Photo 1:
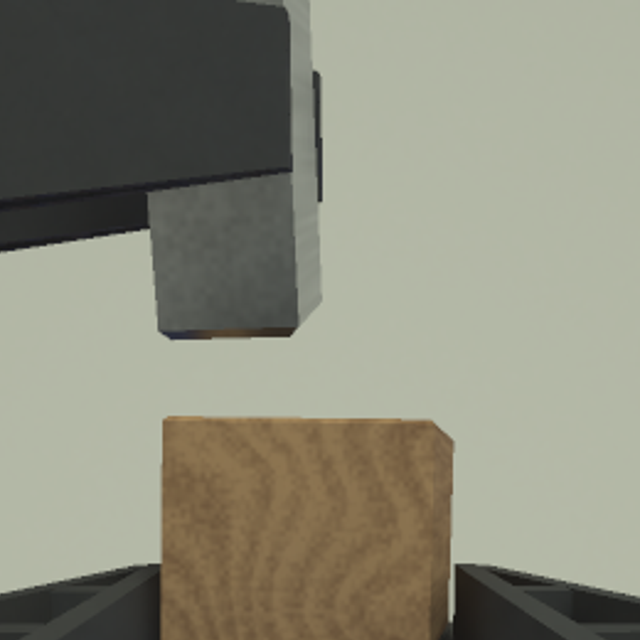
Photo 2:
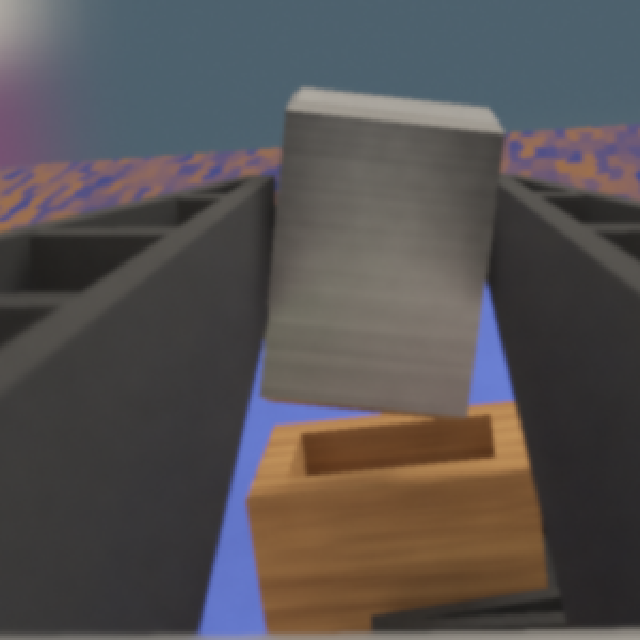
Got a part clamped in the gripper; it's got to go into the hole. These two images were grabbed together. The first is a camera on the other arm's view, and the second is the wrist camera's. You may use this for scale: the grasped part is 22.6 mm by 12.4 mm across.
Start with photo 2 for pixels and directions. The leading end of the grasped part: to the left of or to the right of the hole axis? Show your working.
Leading end at (363, 393), hole at (392, 444)
Gap along the axis ≈ 9.6 mm
Pushed straight in, it lands at (374, 472)
Its miss has a component of 22.1 px to the left
Scale that way ≈ 8.48 px/mm
Offset = 22.1 / 8.48 = 2.6 mm
Answer: Left
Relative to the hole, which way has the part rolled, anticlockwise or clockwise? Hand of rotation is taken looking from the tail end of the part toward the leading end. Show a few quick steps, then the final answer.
Across its leading end, its midline runs from (272, 384) to (454, 402)
Matched to the hole, that would run from (272, 382) to (454, 404)
So it's rolled about 3° anticlockwise
Answer: Anticlockwise
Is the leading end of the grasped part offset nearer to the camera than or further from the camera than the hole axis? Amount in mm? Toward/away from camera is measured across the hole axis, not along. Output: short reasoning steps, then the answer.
Photo 2: leading end at (363, 393), hole at (392, 444)
Photo 1: leading end at (247, 325), hole at (324, 427)
Let g be the gap along the axis, d the offset away from photo 2's camera, and s the offset to the right in photo 2
s ≈ -2.6 mm
In photo 2 it looks 6.1 mm out along the axis: 0.93 g + 0.37 d = 6.1
In photo 1 it looks -7.6 mm across the axis (right is positive): 1.0 d - 0.04 s = -7.6
Solving: g = 9.6 mm, d = -7.7 mm
Answer: 7.7 mm nearer
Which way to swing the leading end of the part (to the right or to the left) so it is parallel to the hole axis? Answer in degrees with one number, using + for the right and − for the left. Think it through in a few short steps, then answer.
Leading end at (363, 393)
30 mm back along its center line: (392, 132)
If it were straight, that would be at (328, 131)
The difference has a component of 63.3 px to the right
At about 9.26 px/mm, that's 63.3 / 9.26 = 6.8 mm
Its tail end leans asin(6.8 / 30) = 13° that way, so its leading end points to the left
Answer: 13
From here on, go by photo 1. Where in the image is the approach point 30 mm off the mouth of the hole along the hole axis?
(331, 95)
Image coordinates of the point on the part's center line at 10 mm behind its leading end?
(240, 214)
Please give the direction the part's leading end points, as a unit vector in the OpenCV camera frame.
[0.04, 0.94, 0.33]
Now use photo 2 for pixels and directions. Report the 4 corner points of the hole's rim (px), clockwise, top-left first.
(300, 433), (490, 413), (495, 457), (286, 478)
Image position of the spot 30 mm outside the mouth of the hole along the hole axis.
(361, 203)
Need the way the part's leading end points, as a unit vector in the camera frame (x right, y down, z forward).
[-0.11, 0.97, 0.23]
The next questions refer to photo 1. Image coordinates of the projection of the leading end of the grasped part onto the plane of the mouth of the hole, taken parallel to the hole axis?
(245, 427)
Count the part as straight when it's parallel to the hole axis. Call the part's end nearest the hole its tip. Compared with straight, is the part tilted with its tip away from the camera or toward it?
It's tilted with its tip away from the camera.
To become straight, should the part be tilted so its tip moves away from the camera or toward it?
It should be tilted so its tip moves toward the camera.
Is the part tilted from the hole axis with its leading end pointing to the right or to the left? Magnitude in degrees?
4 degrees right
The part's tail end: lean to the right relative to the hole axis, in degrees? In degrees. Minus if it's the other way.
-4
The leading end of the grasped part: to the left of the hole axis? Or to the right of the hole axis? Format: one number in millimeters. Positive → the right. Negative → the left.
-7.5
